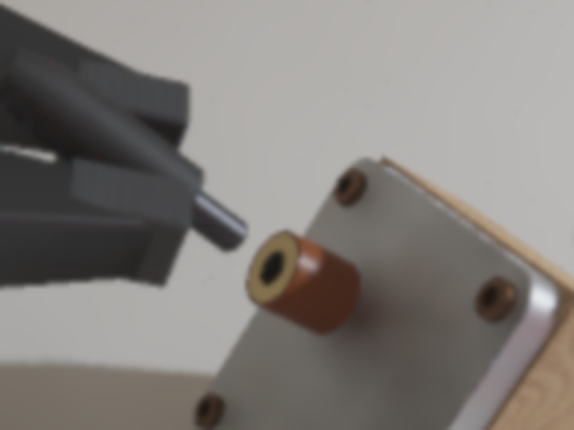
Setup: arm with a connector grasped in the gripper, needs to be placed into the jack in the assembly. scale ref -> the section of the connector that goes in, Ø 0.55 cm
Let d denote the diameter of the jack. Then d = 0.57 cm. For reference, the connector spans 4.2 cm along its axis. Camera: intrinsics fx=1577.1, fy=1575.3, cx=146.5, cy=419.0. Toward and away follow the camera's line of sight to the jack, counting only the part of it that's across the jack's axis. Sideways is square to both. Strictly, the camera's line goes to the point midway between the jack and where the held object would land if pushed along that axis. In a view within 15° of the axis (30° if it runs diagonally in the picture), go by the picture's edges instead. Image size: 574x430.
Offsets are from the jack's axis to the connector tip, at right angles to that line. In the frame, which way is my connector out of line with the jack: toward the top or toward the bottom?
top
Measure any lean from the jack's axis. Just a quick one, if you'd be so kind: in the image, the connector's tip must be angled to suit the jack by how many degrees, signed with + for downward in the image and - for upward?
-9°
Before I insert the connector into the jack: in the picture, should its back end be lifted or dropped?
Dropped
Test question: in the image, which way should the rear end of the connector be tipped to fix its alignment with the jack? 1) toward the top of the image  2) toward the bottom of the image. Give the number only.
2
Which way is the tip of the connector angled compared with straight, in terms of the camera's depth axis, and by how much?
Toward the camera, 8°
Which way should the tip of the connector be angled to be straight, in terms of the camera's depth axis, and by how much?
Away from the camera, 8°
